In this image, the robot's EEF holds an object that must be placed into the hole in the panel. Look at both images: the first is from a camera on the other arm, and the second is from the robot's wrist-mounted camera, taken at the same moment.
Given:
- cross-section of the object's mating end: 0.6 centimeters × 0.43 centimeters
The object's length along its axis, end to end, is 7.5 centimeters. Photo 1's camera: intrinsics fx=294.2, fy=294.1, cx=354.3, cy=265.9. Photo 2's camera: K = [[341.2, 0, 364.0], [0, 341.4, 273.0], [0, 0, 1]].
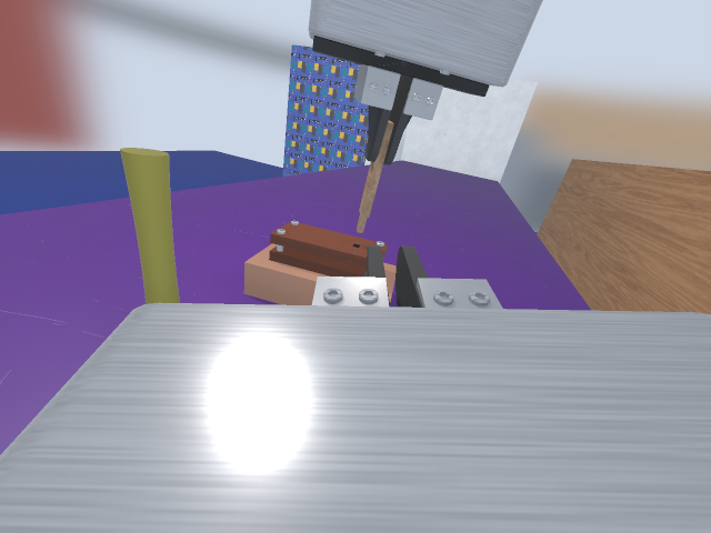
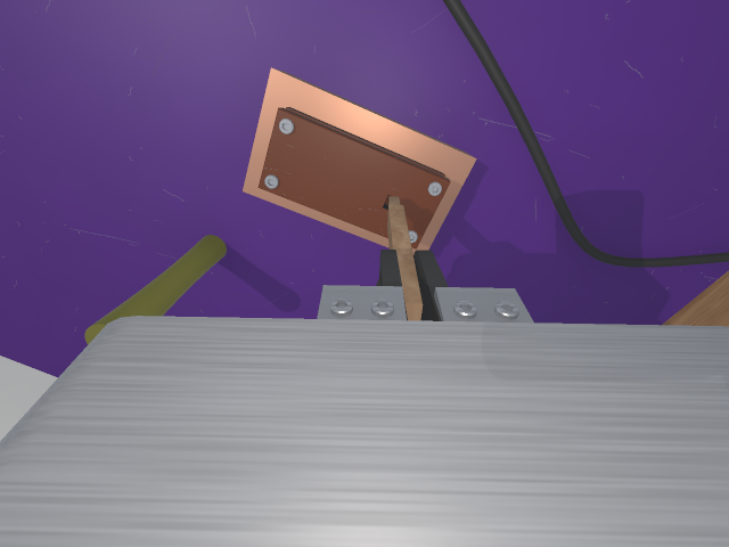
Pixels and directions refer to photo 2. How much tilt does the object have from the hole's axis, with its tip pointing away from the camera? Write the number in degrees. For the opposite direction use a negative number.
-8

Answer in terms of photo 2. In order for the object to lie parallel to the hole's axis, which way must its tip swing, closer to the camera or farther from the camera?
Farther

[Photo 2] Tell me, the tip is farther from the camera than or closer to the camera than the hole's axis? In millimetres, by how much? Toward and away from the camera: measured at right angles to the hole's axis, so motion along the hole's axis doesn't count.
2.9 mm closer

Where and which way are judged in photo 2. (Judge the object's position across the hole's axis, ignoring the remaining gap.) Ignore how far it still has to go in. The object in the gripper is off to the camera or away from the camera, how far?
To the camera, 2.9 mm.

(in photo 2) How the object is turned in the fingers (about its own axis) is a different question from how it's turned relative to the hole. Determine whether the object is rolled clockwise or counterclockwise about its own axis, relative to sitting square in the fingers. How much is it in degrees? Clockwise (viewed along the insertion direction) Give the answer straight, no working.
0°

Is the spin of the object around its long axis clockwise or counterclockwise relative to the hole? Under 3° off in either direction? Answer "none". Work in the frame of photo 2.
Counterclockwise

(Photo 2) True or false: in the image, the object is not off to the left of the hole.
True

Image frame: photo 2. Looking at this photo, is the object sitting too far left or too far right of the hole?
It's sitting too far right.
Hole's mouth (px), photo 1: (356, 245)
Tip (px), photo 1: (359, 231)
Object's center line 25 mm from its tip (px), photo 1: (367, 199)
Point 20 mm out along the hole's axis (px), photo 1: (361, 219)
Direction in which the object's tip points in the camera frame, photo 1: [-0.22, 0.82, 0.53]
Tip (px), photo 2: (393, 202)
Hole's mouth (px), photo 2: (390, 203)
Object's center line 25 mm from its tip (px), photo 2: (397, 229)
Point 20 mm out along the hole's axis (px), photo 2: (391, 216)
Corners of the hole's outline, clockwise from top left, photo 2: (388, 194), (397, 198), (392, 211), (382, 207)
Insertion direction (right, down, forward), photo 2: [0.04, -0.45, 0.89]
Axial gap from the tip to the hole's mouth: 10.5 mm
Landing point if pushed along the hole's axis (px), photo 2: (392, 196)
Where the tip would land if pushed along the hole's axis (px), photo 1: (357, 244)
